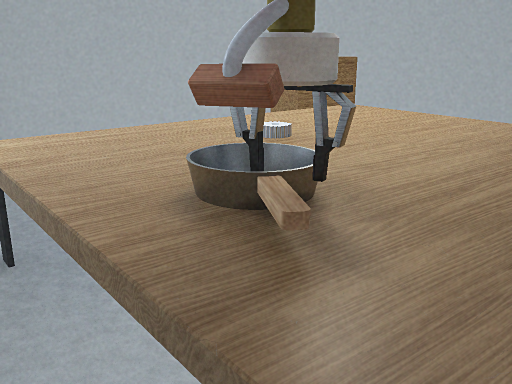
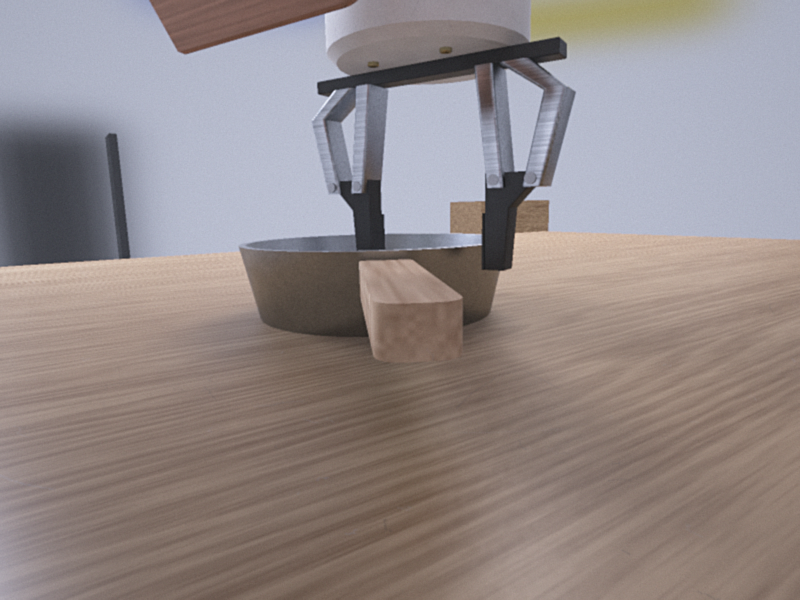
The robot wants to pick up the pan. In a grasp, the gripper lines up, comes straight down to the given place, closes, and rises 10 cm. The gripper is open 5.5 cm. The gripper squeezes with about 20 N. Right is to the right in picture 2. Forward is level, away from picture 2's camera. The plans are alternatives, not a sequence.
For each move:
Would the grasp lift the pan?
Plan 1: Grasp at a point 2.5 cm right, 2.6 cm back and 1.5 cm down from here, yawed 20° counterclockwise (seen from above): No.
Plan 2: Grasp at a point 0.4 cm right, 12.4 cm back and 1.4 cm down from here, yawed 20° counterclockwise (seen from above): No.
